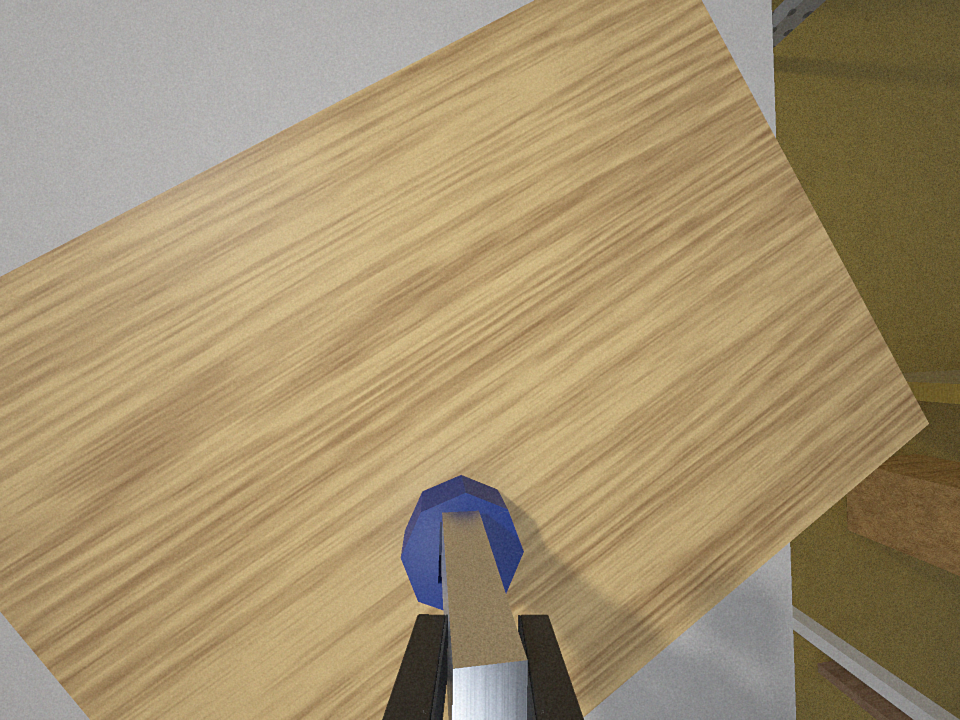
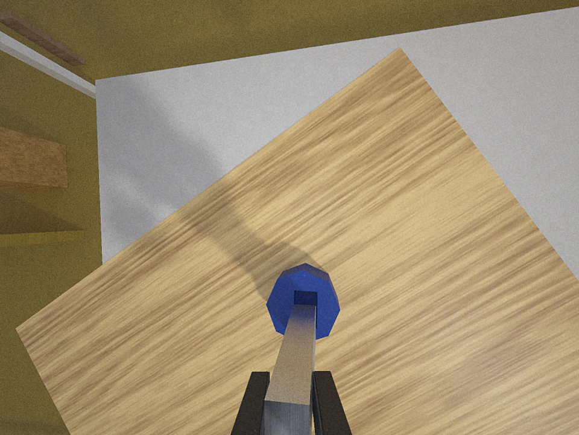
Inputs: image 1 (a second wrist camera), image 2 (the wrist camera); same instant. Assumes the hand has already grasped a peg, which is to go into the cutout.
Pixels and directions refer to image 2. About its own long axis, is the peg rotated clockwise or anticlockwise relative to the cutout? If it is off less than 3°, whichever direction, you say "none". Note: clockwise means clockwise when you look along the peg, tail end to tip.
none

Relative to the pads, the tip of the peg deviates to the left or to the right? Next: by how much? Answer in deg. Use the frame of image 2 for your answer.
Right, 8°

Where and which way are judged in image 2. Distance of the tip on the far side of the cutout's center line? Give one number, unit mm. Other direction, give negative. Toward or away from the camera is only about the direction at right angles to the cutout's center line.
8

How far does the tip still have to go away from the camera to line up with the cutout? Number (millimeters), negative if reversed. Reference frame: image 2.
-8

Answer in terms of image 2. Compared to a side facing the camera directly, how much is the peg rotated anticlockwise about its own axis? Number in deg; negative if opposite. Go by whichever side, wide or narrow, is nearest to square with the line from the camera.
9
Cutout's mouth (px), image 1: [458, 551]
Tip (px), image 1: [460, 541]
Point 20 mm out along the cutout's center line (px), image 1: [462, 575]
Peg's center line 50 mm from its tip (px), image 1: [471, 609]
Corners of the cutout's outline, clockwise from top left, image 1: [439, 522], [479, 520], [477, 581], [438, 583]
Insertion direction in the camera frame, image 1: [-0.15, 0.00, 0.99]
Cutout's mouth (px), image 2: [305, 309]
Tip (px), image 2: [304, 322]
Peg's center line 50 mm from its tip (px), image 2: [298, 365]
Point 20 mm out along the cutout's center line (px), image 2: [303, 320]
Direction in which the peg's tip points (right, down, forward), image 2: [0.13, -0.02, 0.99]
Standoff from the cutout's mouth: 6 mm
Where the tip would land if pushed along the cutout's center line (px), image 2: [305, 319]
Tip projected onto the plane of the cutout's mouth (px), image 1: [459, 535]
